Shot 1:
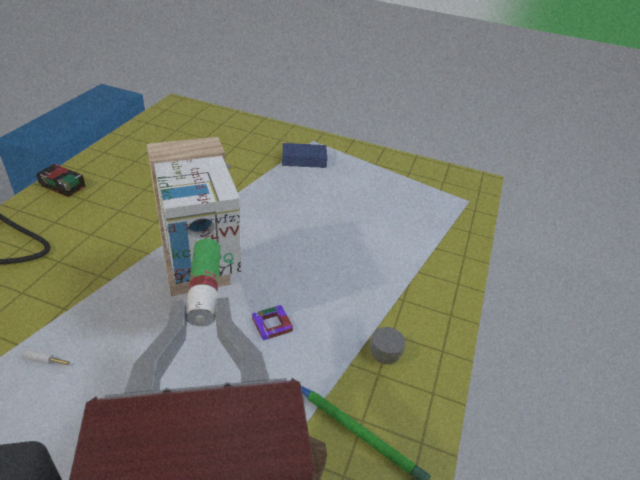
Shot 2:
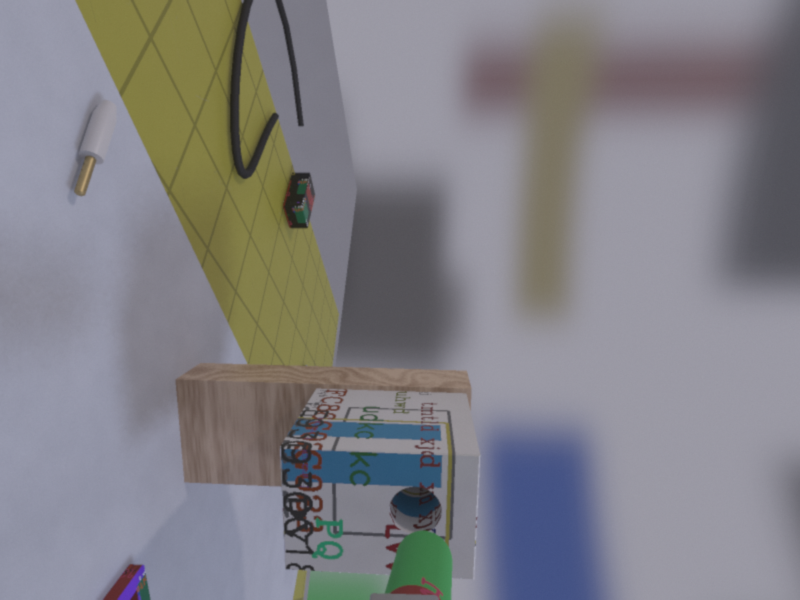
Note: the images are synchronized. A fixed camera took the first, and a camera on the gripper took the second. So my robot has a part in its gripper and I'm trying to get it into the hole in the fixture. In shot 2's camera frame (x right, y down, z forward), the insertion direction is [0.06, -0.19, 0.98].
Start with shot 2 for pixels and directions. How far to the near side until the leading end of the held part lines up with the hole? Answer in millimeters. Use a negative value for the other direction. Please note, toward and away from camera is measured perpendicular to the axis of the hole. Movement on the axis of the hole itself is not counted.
-0.3
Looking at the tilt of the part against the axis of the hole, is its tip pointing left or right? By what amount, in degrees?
Right, 4°
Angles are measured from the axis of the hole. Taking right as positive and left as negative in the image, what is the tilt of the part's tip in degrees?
4°
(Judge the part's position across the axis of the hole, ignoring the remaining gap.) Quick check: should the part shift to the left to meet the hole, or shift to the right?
It should shift to the left.
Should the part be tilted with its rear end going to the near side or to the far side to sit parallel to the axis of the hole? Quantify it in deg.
Far side, 15°
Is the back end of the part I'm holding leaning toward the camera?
Yes.
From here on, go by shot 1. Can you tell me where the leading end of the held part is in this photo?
(207, 247)
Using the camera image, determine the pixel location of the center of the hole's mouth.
(201, 229)
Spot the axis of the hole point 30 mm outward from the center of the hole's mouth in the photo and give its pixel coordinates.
(208, 251)
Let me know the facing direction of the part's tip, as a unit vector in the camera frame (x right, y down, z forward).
[-0.09, -0.70, 0.71]
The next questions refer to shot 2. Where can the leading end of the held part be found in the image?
(424, 559)
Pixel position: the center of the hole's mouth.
(415, 510)
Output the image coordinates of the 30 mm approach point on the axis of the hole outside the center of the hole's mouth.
(413, 561)
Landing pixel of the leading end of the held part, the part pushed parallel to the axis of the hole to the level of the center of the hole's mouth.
(424, 510)
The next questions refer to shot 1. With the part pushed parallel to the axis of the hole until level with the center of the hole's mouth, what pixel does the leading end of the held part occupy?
(200, 225)
